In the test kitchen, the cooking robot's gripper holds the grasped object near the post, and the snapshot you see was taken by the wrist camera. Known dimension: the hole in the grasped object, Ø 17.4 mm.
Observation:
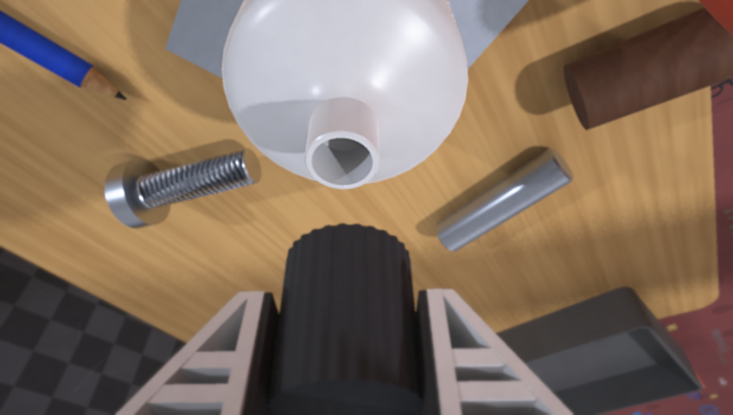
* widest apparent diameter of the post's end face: 75 px
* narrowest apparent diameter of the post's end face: 57 px
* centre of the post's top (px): (342, 162)
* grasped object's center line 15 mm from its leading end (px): (347, 345)
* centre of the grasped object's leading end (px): (348, 262)

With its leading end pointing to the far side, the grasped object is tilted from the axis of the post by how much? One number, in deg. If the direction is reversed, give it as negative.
-2.0

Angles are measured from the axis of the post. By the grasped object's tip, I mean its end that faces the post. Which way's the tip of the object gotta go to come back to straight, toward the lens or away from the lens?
Away
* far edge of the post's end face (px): (341, 189)
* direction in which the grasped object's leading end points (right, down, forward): [-0.01, -0.75, 0.66]
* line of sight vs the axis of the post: 40.2 degrees

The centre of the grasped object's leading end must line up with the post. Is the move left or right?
left

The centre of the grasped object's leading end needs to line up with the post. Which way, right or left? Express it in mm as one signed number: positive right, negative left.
-2
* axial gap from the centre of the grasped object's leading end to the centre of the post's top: 27 mm

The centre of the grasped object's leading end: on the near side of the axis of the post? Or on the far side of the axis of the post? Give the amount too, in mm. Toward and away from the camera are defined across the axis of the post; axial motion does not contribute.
0 mm
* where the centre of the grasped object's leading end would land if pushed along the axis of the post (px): (351, 161)
